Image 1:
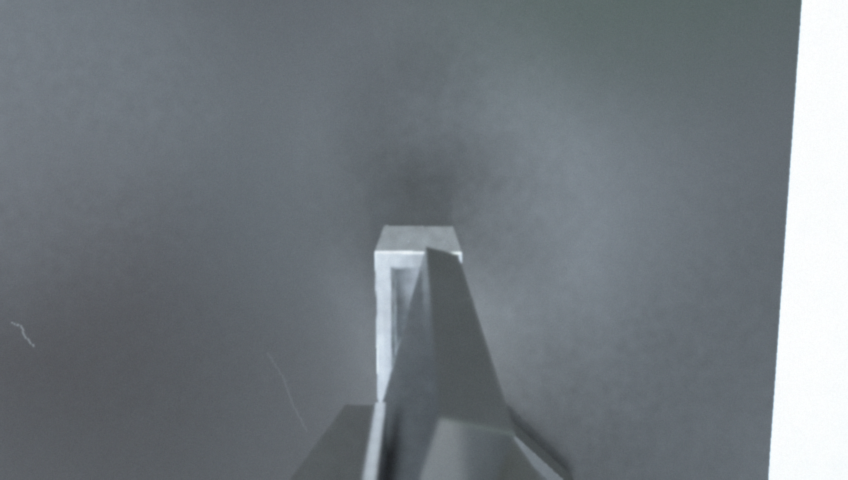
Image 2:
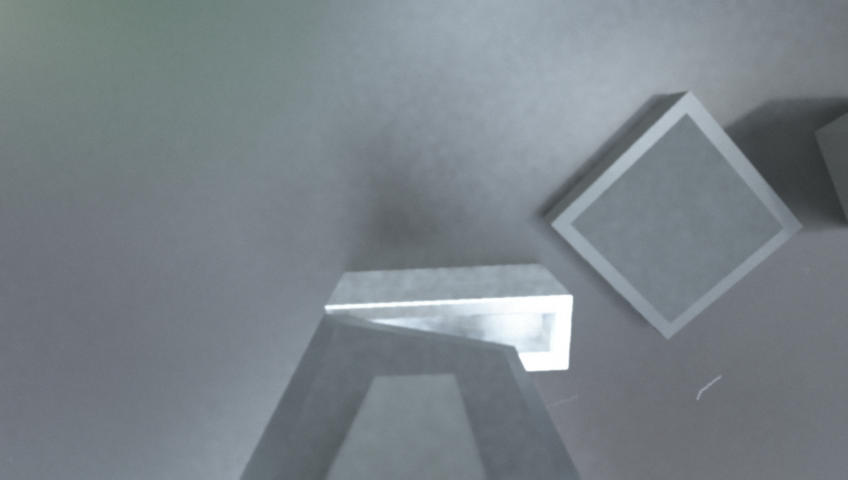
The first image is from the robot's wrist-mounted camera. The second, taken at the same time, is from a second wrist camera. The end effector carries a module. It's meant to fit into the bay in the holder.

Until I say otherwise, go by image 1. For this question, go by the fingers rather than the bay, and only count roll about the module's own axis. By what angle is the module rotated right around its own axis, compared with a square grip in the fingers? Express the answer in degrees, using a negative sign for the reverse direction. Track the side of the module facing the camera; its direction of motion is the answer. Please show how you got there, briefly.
Across its leading end, its midline runs from (400, 335) to (431, 342)
Square in the fingers, that would run from (400, 338) to (431, 338)
So it's rolled about 14° right
Answer: 14

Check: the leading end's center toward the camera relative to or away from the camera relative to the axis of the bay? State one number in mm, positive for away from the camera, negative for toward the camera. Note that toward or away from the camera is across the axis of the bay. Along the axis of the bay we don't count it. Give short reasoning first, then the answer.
Image 1: leading end at (415, 338), bay at (416, 364)
Image 2: leading end at (418, 343), bay at (450, 339)
Let g be the gap along the axis, d the offset away from image 1's camera, and s the offset to the right in image 1
s ≈ -0.4 mm
In image 1 it looks -8.0 mm out along the axis: 0.57 g + 0.82 d = -8.0
In image 2 it looks -10.4 mm across the axis (right is positive): 0.99 d + 0.12 s = -10.4
Solving: g = 1.0 mm, d = -10.5 mm
Answer: -10.5

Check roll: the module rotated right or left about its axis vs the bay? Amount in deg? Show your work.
Across its leading end, its midline runs from (400, 335) to (431, 342)
Matched to the bay, that would run from (400, 338) to (431, 338)
So it's rolled about 14° right
Answer: 14° right

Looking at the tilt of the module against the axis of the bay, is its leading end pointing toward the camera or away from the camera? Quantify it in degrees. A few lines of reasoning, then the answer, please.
If it were straight, the module would be seen about 31° from end-on
It's seen about 32° from end-on
Its back end leans 32 - 31 = 1° away from the camera, so its leading end points toward the camera
Answer: 1° toward

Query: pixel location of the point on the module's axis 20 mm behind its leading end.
(415, 378)

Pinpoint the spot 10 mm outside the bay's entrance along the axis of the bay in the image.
(416, 383)

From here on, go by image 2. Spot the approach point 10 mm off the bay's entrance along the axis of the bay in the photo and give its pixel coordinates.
(452, 356)

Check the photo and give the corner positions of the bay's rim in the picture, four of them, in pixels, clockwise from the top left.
(345, 323), (553, 314), (551, 354), (349, 363)

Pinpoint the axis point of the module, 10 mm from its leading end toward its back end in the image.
(419, 360)

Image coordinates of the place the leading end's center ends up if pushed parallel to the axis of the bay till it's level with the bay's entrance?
(418, 341)

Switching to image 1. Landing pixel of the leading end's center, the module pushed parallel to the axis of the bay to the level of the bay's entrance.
(415, 336)
